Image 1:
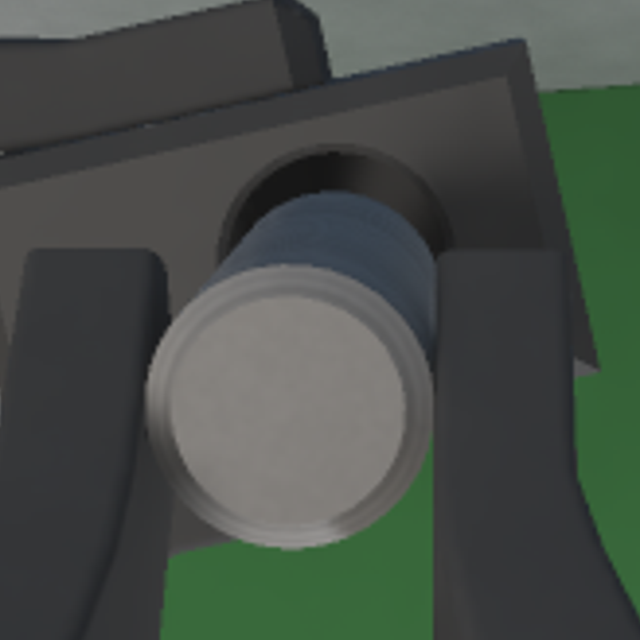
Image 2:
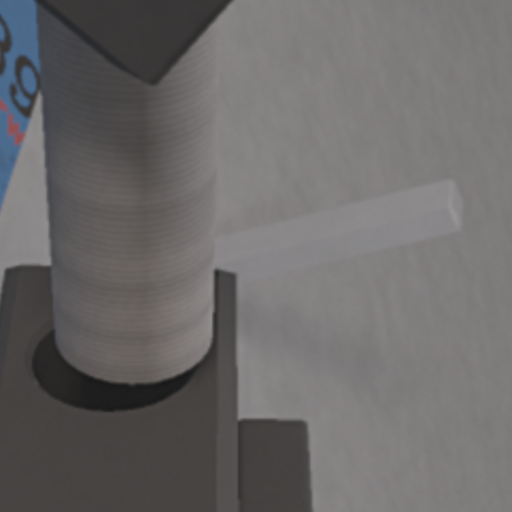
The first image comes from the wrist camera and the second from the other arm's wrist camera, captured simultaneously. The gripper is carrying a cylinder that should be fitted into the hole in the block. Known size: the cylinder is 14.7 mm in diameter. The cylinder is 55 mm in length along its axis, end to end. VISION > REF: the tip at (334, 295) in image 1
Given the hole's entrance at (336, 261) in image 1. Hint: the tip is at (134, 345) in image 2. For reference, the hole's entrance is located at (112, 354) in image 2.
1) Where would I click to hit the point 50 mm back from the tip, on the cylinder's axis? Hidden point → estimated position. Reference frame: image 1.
(293, 398)

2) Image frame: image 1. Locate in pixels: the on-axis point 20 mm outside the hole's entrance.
(323, 291)

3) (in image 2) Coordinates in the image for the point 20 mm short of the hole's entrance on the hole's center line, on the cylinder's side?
(106, 174)

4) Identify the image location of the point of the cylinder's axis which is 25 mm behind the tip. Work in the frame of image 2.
(130, 111)

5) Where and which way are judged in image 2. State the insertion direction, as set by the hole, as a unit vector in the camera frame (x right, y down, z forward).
[-0.02, 0.74, 0.67]

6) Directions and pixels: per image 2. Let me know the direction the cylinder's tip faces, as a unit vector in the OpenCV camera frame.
[-0.02, 0.74, 0.67]

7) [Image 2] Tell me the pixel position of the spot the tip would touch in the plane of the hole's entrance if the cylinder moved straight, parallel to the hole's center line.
(134, 359)

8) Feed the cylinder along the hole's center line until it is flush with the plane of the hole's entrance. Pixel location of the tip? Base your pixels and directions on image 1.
(335, 293)

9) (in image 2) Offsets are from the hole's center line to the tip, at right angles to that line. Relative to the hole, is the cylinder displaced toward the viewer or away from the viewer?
Toward the viewer

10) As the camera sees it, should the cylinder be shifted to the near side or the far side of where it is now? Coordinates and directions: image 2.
the far side

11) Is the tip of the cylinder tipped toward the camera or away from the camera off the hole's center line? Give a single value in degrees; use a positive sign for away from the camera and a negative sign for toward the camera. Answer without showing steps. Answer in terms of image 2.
0.0
